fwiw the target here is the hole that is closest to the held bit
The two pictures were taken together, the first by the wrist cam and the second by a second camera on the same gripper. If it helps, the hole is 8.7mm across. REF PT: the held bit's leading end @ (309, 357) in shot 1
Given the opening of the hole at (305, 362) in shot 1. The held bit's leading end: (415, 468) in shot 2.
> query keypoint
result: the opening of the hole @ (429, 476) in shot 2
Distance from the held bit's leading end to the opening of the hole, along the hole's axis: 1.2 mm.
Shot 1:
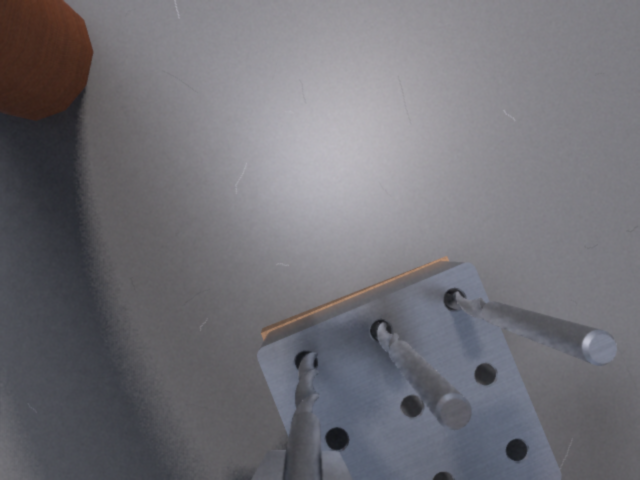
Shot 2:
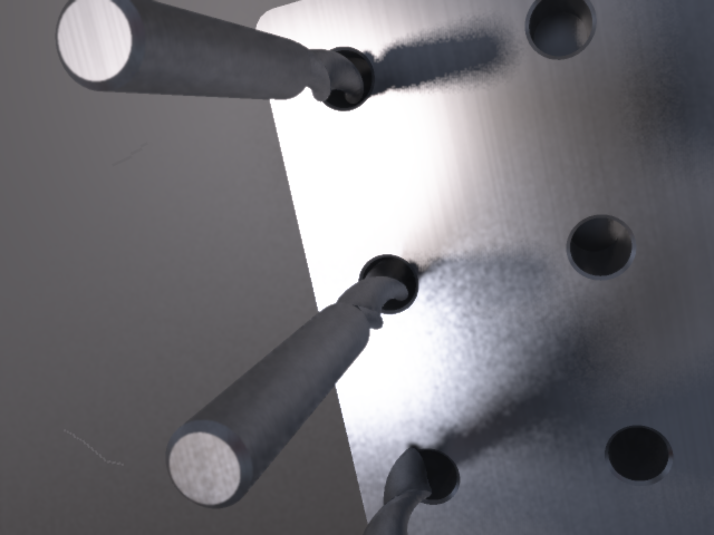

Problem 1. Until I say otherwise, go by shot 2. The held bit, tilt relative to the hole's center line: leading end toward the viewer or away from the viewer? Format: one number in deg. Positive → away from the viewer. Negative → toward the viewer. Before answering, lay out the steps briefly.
Leading end at (415, 468)
10 mm back along its center line: (405, 497)
If it were straight, that would be at (404, 496)
The difference has a component of 0.9 px away from the viewer
At about 6.01 px/mm, that's 0.9 / 6.01 = 0.1 mm
Its tail end leans asin(0.1 / 10) = 1° that way, so its leading end points toward the viewer
So: -1
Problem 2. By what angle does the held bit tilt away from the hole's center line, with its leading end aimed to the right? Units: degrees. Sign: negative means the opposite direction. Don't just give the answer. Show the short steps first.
Leading end at (415, 468)
10 mm back along its center line: (405, 497)
If it were straight, that would be at (404, 496)
The difference has a component of 1.1 px to the right
At about 6.76 px/mm, that's 1.1 / 6.76 = 0.2 mm
Its tail end leans asin(0.2 / 10) = 1° that way, so its leading end points to the left
So: -1
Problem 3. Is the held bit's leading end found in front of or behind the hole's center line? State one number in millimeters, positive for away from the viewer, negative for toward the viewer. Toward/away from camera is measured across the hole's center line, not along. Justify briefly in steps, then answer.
Shot 2: leading end at (415, 468), hole at (429, 476)
Shot 1: leading end at (309, 357), hole at (305, 362)
Let g be the gap along the axis, d the offset away from shot 2's camera, and s the offset to the right in shot 2
s ≈ -2.6 mm
In shot 2 it looks -0.5 mm out along the axis: 0.45 g + 0.89 d + 0.02 s = -0.5
In shot 1 it looks 1.4 mm across the axis (right is positive): -0.99 d - 0.12 s = 1.4
Solving: g = 1.2 mm, d = -1.1 mm
So: -1.1
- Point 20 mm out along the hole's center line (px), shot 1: (305, 382)
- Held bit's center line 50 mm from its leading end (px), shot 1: (305, 425)
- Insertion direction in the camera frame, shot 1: [-0.03, 0.04, 1.00]
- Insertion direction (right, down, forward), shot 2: [0.25, -0.18, 0.95]
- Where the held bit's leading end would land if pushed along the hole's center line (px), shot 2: (417, 464)
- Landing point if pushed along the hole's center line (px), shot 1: (309, 356)
